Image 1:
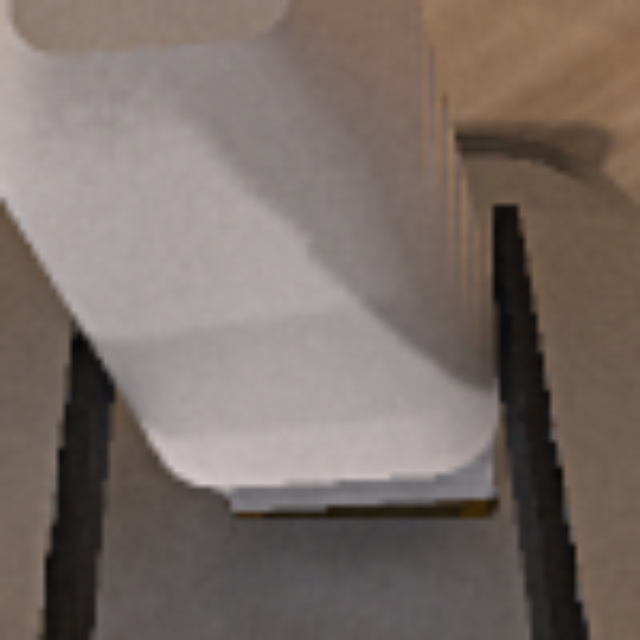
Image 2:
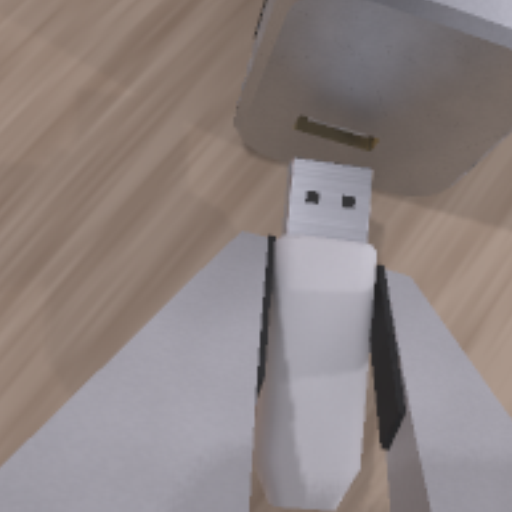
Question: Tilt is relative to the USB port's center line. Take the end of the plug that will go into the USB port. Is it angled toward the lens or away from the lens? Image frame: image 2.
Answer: Toward the lens
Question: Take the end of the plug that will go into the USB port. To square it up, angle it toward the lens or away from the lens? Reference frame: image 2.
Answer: Away from the lens
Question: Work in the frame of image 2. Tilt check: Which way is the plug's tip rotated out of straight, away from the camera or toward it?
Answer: The tip is rotated 6° toward the camera.
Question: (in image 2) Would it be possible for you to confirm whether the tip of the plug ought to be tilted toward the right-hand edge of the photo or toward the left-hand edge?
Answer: It ought to be tilted toward the right-hand edge.
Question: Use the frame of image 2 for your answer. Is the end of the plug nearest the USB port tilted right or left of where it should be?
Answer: left
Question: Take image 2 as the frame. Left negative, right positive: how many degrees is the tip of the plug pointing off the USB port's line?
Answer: -7°
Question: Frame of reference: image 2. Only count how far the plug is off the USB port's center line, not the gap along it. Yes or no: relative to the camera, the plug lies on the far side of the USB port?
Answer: No
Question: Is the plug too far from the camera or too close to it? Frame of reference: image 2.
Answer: Too close to the camera, by 1.2 mm.
